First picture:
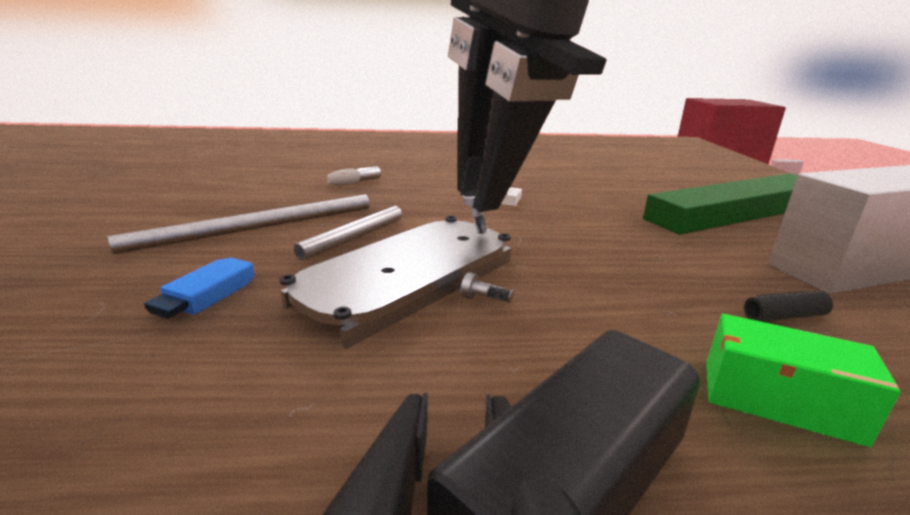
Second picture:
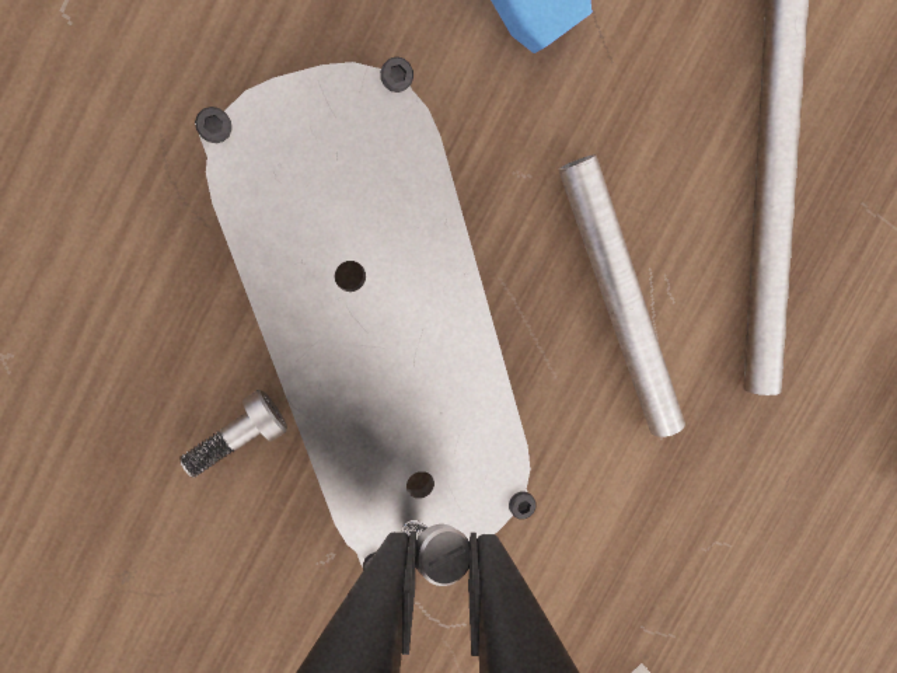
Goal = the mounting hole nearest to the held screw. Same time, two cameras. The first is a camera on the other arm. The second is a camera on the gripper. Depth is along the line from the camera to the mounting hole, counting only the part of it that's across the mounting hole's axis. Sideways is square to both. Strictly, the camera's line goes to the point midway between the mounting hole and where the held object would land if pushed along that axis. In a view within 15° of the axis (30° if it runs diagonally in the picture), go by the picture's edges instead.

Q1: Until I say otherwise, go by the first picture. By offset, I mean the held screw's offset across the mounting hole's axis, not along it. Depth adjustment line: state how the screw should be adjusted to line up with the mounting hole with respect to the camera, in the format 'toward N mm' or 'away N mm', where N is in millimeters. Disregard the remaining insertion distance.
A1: toward 4.1 mm

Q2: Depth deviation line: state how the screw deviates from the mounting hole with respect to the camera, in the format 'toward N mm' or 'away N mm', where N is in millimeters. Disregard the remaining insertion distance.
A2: away 4.1 mm

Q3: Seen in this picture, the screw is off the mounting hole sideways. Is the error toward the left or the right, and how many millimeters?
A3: Toward the right, 9.9 mm

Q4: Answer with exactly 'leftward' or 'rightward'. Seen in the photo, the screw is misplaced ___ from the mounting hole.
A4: rightward

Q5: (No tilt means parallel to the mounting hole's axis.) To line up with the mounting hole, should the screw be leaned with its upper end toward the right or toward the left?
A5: Its upper end should be leaned toward the right.

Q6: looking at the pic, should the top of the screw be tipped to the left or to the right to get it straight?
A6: right

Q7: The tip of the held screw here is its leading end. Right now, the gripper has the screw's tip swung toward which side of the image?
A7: Right

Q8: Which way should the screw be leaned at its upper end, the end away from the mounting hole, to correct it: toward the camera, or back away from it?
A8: Back away from it

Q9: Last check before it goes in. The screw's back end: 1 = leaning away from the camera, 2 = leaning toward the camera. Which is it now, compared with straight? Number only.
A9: 2

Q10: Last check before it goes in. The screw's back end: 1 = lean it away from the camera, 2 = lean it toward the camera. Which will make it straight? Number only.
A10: 1
